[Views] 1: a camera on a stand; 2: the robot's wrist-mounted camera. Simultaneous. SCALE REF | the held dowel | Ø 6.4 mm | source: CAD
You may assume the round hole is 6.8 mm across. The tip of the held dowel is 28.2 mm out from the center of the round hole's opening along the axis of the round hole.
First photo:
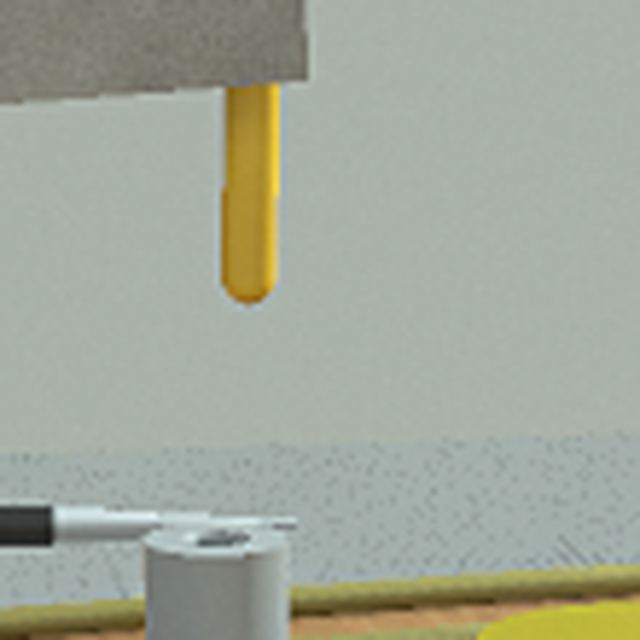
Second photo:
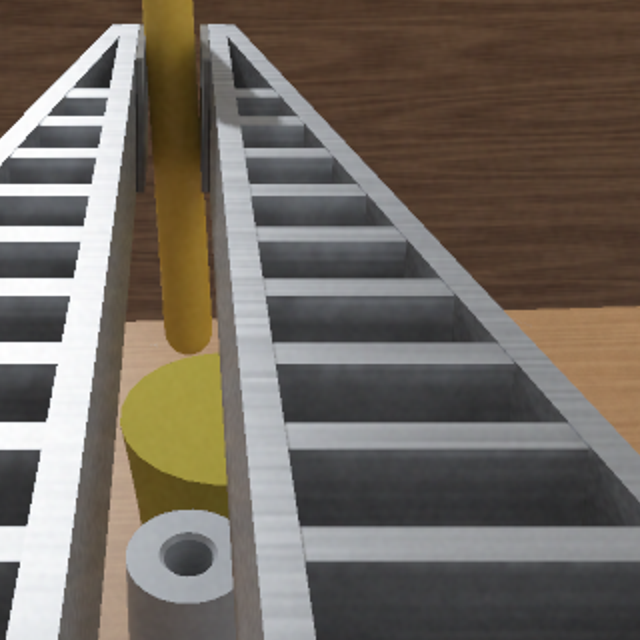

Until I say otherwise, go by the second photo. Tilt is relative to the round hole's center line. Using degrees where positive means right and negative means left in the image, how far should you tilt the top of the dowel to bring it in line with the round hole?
2°

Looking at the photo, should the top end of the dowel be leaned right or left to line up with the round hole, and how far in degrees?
Right, 2°

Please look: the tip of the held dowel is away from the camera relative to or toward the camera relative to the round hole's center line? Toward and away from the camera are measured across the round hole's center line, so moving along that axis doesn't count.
Away

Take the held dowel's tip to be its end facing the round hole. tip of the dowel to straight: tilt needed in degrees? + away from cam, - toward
+2°

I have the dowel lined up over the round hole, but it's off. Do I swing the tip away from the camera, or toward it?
Away from the camera.
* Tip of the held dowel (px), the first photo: (247, 303)
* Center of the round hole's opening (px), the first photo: (216, 538)
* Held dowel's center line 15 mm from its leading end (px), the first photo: (250, 174)
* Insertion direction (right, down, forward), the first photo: [-0.02, 0.96, 0.28]
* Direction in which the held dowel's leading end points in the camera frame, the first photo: [-0.04, 0.97, 0.23]
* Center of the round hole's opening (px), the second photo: (188, 553)
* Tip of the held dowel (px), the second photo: (189, 351)
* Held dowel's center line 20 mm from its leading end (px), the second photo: (180, 211)
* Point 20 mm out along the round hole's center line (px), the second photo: (185, 423)
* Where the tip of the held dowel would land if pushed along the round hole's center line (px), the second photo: (194, 533)
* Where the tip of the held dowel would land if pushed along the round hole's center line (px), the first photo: (249, 538)

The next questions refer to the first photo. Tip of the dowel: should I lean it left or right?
Right.

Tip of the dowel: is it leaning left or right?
Left.
